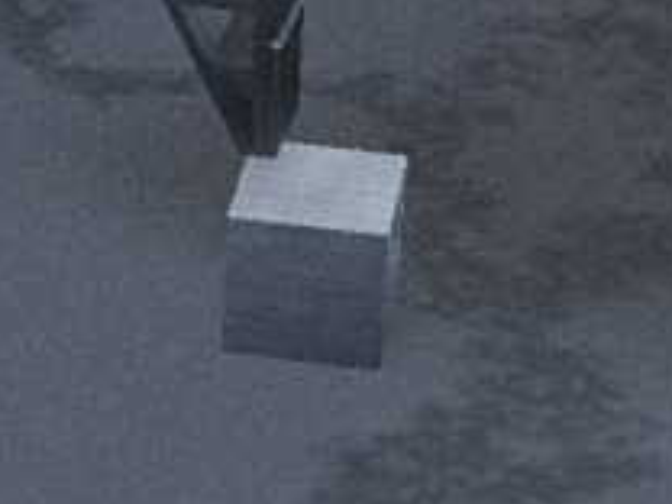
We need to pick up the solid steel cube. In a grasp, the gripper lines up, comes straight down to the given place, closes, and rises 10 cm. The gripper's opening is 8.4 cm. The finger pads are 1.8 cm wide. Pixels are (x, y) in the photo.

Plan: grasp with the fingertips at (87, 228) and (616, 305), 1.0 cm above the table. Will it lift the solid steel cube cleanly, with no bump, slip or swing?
Yes
